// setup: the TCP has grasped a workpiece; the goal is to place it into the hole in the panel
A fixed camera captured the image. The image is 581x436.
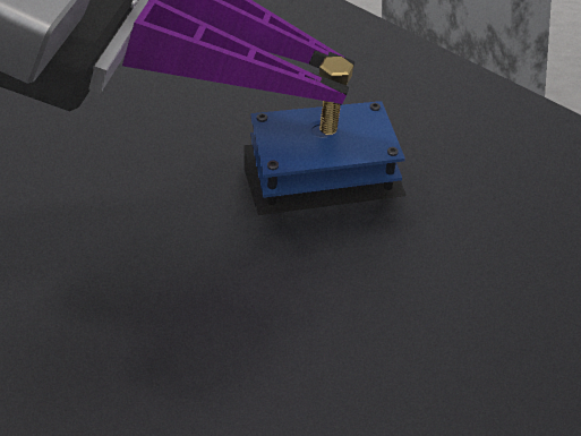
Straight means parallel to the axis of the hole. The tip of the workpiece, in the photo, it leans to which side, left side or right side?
left
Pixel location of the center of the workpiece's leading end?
(328, 129)
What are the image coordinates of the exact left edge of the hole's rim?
(311, 128)
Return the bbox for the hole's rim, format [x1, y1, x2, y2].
[311, 122, 331, 135]
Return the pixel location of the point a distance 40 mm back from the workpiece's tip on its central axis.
(336, 71)
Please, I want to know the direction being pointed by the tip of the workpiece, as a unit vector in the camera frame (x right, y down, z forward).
[-0.16, 0.82, 0.55]
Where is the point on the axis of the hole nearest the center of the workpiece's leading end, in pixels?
(321, 128)
